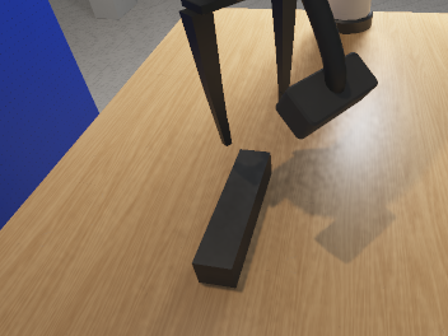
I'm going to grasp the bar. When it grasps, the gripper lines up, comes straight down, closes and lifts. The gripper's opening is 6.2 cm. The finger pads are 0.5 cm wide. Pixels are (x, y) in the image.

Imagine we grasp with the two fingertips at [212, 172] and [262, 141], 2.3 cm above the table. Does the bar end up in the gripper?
No.
